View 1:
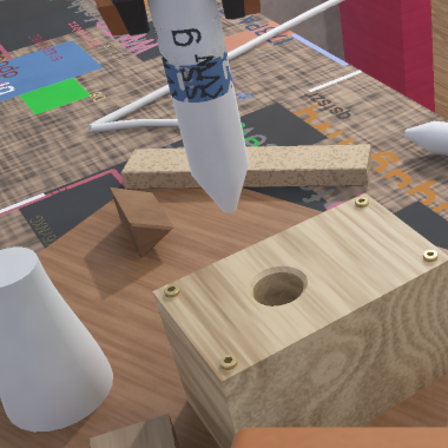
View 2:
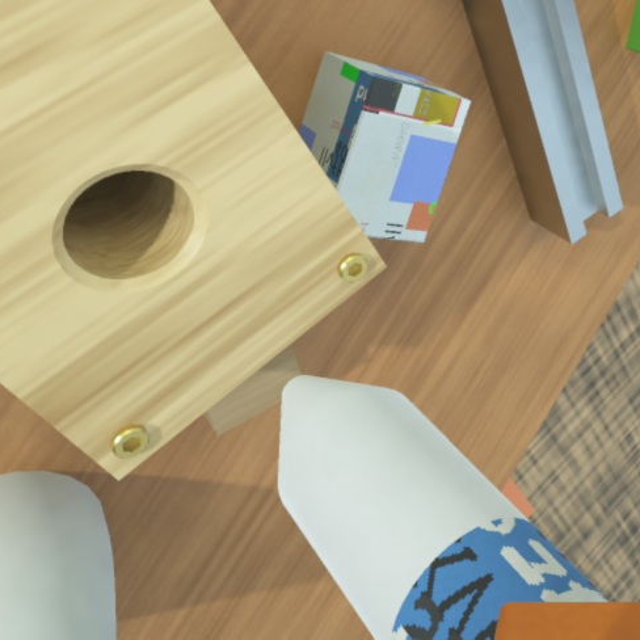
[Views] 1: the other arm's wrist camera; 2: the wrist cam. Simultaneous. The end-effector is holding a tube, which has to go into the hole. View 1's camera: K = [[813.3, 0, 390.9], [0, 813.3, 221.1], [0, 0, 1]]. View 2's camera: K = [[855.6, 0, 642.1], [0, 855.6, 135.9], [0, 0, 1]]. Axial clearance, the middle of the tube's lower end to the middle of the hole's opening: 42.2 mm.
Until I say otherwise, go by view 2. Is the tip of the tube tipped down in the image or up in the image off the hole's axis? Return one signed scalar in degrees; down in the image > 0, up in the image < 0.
0
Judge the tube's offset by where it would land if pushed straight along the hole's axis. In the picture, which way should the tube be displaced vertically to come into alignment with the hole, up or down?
Up
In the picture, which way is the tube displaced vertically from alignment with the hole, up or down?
Down
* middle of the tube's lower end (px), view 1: (229, 208)
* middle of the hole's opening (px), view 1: (277, 285)
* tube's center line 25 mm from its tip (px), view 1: (214, 142)
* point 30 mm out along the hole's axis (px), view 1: (264, 219)
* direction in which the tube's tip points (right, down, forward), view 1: [0.06, 0.80, 0.60]
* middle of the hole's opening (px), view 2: (134, 229)
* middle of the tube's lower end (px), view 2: (298, 390)
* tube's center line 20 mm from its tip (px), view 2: (366, 471)
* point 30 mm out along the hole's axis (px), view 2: (195, 309)
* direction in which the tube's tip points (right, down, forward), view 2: [-0.68, -0.29, 0.68]
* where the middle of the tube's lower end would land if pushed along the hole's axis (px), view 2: (198, 268)
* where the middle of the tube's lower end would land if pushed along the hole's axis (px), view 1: (251, 305)
